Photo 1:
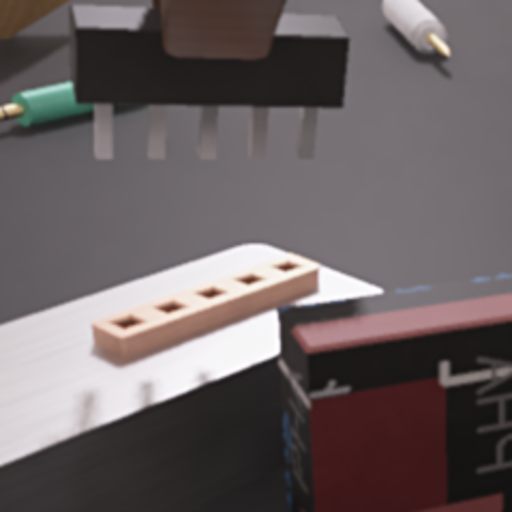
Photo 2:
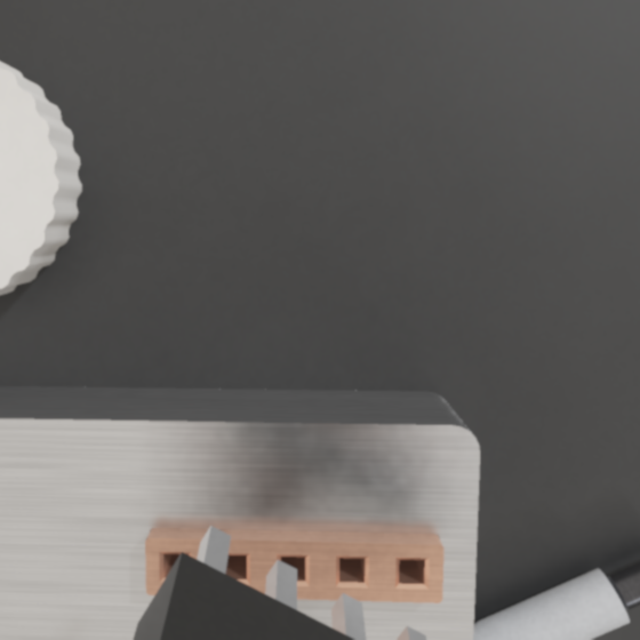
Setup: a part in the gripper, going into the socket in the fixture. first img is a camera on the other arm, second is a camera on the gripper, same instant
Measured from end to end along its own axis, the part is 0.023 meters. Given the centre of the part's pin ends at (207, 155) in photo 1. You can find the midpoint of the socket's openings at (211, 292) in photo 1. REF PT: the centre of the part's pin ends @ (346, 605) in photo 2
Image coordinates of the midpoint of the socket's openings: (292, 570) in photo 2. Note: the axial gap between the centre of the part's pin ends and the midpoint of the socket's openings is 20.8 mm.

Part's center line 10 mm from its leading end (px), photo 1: (209, 99)
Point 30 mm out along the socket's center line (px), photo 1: (197, 116)
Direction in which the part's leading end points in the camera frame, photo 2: [0.06, -0.30, 0.95]
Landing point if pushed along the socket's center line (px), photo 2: (336, 528)
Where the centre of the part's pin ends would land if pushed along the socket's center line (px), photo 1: (216, 273)

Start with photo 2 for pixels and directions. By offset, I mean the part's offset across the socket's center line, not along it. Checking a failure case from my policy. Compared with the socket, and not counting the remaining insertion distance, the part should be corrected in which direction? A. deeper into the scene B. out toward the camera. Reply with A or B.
A

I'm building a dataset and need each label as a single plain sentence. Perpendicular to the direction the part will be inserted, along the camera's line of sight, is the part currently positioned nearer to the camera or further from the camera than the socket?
It is positioned nearer to the camera.

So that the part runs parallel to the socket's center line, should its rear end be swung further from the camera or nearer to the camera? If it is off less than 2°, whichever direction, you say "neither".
Nearer

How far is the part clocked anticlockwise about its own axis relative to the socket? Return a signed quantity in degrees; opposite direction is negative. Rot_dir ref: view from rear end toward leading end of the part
-29

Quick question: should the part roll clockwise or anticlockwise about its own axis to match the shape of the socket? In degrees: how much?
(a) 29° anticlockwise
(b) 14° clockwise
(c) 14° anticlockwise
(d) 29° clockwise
a

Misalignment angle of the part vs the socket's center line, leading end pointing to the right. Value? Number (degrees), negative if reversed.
1

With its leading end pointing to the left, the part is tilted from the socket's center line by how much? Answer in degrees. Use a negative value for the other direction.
-1

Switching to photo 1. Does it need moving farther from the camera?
No.

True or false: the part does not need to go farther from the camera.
True
